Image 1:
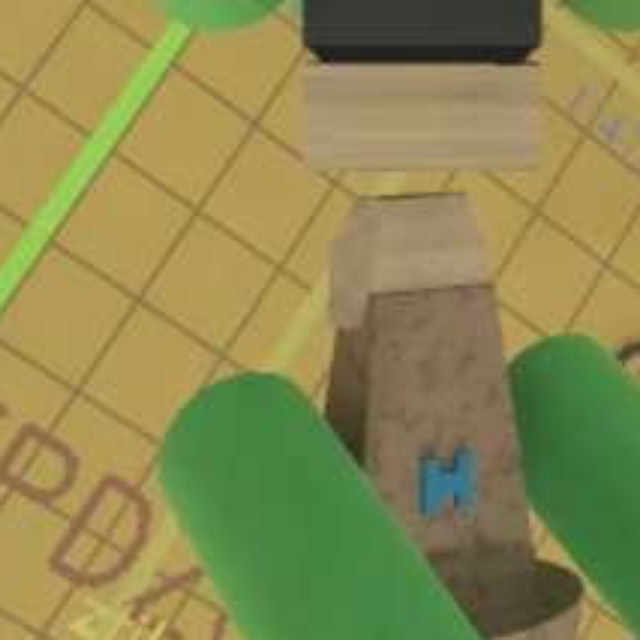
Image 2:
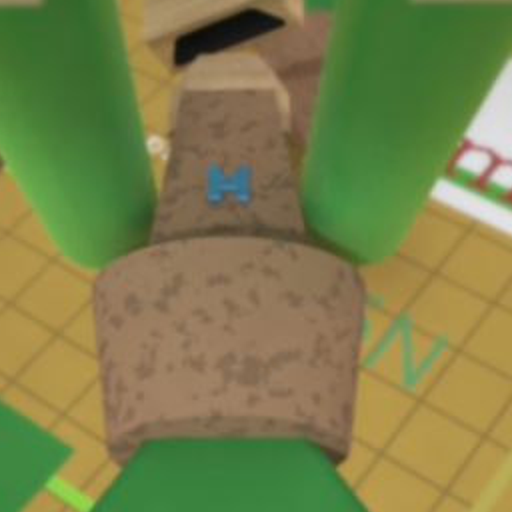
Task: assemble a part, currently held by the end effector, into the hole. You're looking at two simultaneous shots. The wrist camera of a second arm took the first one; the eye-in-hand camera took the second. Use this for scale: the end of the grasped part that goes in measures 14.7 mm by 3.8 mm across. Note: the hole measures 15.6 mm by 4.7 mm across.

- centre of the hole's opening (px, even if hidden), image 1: [421, 167]
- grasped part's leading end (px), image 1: [419, 195]
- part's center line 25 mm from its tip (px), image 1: [418, 497]
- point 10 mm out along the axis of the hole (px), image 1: [421, 291]
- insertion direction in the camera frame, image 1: [0.00, -1.00, -0.09]
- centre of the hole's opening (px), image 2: [222, 34]
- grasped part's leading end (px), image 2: [228, 62]
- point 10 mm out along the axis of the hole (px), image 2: [221, 97]
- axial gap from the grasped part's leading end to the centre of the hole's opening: 2.6 mm
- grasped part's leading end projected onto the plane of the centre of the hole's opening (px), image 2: [228, 46]
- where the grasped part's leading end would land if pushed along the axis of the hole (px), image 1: [419, 164]
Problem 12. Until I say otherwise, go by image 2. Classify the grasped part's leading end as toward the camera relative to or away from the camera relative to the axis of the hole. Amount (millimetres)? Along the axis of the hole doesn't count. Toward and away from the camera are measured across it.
away, 2.0 mm
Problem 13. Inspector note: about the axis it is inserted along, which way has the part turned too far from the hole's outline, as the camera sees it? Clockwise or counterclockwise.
clockwise
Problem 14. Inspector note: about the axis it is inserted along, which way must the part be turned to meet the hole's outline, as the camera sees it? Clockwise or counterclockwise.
counterclockwise
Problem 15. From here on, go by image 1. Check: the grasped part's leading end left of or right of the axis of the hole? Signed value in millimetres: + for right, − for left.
-0.2
